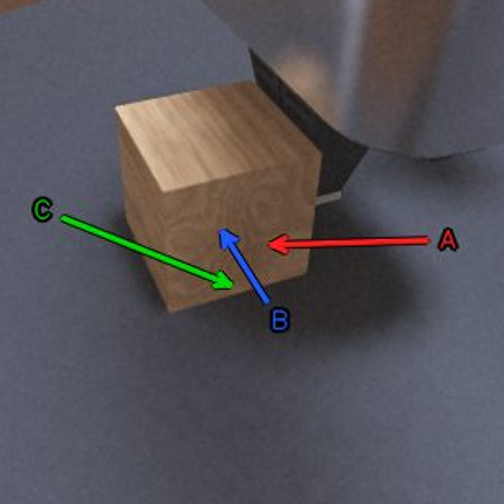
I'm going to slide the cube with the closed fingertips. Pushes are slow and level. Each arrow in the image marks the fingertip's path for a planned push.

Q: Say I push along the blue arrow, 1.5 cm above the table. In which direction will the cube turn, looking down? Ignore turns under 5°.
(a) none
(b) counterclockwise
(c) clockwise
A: a
